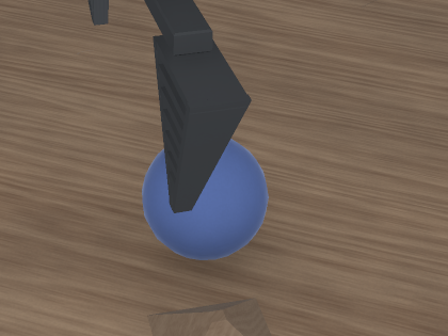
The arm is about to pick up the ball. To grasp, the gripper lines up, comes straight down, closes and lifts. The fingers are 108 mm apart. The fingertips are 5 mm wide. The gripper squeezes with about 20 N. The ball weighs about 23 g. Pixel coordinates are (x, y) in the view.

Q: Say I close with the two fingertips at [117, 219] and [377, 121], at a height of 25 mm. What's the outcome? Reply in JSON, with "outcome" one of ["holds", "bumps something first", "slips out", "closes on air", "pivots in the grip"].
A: {"outcome": "holds"}
